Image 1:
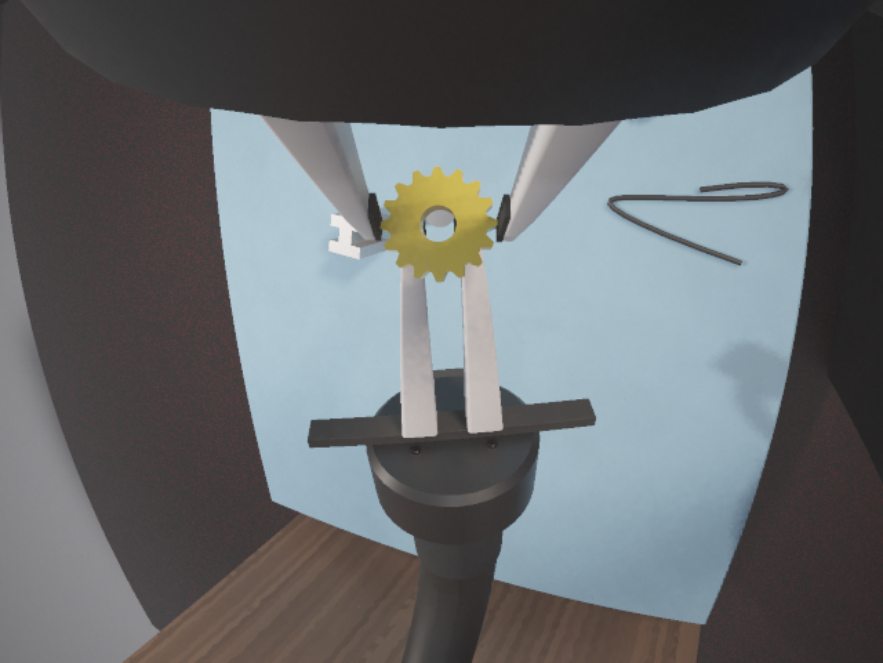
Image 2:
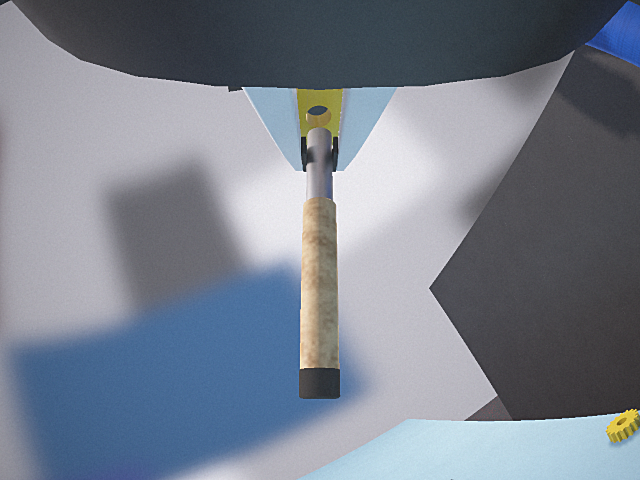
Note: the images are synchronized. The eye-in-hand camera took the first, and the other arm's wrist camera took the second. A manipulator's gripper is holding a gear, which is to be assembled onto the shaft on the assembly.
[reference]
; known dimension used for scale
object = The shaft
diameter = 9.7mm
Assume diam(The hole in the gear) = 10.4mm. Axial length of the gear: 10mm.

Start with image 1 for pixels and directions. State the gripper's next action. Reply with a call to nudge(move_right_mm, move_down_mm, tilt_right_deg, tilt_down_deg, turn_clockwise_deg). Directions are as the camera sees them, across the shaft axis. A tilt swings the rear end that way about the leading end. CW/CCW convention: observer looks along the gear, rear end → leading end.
nudge(0.2, -3.7, 6, 15, 0)
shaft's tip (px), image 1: (440, 212)
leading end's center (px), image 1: (440, 227)
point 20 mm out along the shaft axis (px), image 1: (442, 220)
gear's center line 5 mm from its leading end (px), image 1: (439, 225)
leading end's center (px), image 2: (318, 116)
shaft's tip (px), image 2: (319, 135)
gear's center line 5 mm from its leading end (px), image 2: (317, 110)
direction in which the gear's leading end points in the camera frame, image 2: [0.08, 0.77, -0.64]
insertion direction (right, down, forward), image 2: [0.00, 0.91, -0.42]
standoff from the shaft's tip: 0.007 m
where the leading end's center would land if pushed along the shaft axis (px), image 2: (318, 129)
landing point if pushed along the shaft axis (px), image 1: (439, 223)
